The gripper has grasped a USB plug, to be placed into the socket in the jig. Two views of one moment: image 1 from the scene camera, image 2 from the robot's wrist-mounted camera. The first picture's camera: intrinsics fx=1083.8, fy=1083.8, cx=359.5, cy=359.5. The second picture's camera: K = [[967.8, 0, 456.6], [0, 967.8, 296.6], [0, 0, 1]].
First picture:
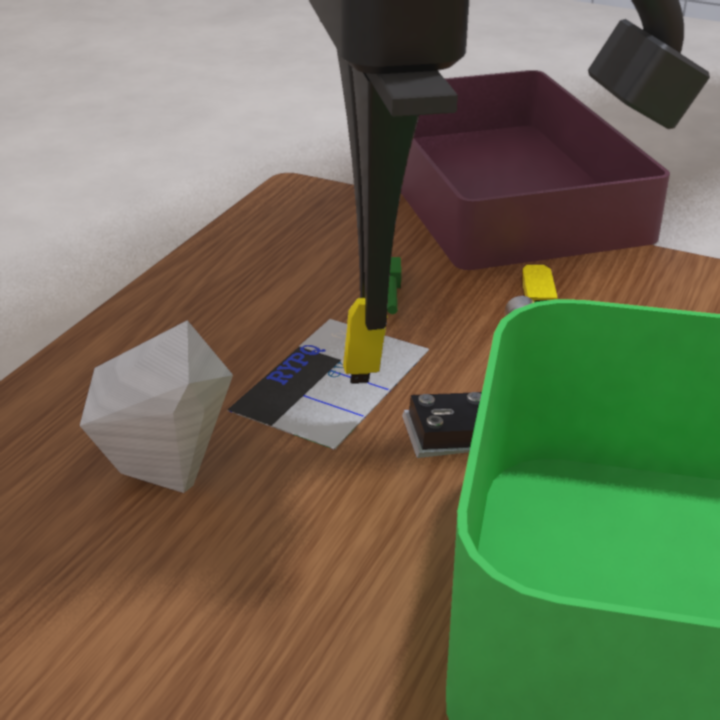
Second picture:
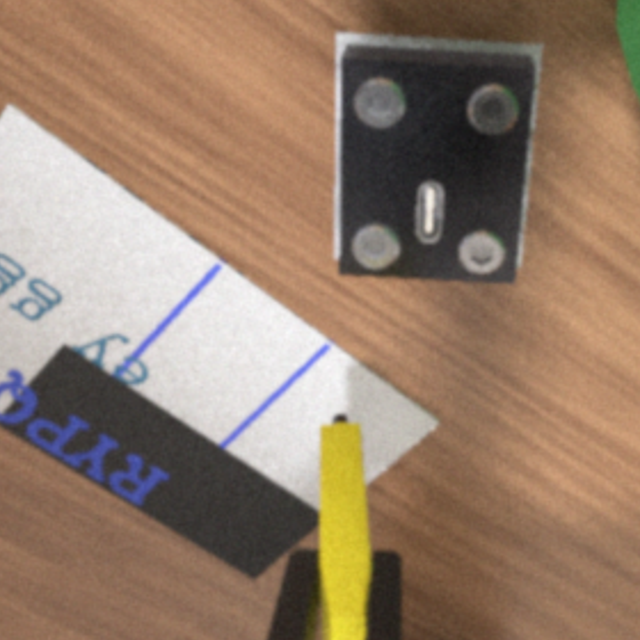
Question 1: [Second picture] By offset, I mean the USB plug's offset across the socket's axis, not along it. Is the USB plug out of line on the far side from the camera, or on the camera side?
On the far side from the camera, 34.4 mm.
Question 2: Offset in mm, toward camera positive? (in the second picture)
-34.4 mm
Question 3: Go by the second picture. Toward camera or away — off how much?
34.4 mm away from the camera.
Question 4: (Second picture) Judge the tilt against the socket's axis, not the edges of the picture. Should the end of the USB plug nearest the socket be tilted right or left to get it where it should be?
right
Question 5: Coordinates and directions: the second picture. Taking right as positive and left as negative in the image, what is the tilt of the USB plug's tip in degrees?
-6.9°
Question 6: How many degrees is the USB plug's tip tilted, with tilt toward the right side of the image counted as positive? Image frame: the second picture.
-6.9°
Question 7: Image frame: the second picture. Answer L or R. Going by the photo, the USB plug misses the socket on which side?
L
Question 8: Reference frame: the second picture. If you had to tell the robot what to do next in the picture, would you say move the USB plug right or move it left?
I'd say move it right.
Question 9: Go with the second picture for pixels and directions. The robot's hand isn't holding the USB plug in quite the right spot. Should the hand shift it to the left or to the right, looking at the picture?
It should shift it to the right.
